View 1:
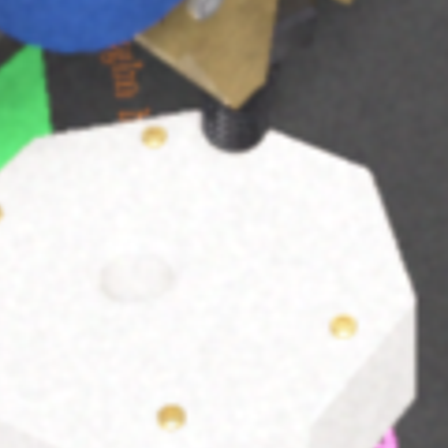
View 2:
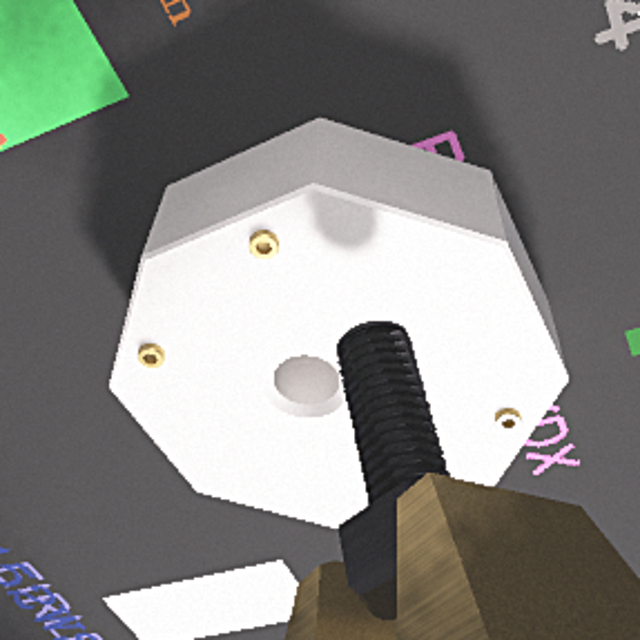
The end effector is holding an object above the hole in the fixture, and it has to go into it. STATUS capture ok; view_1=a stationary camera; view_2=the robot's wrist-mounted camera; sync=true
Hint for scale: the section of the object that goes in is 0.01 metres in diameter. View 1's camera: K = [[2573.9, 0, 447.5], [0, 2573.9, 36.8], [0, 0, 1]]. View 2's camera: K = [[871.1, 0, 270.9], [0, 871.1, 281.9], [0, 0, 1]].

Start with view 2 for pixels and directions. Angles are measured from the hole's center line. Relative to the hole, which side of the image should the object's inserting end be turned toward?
Right
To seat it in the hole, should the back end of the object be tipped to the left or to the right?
left
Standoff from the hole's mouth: 11 mm
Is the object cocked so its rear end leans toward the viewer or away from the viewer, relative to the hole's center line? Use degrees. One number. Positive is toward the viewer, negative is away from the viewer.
-11
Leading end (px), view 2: (372, 342)
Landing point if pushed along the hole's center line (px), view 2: (371, 289)
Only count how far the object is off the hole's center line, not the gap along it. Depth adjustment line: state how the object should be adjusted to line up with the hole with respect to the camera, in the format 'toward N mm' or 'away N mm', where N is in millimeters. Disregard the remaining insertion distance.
away 19 mm
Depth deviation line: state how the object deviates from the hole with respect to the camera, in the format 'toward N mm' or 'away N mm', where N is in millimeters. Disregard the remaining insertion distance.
toward 19 mm
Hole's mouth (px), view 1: (135, 269)
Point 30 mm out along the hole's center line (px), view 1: (118, 105)
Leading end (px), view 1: (234, 127)
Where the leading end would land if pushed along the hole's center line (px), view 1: (237, 187)
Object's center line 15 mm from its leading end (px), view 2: (397, 442)
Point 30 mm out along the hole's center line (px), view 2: (292, 552)
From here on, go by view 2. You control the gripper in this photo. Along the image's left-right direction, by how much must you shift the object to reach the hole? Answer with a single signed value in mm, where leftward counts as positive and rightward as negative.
+9 mm
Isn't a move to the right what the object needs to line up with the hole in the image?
No
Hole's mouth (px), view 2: (305, 387)
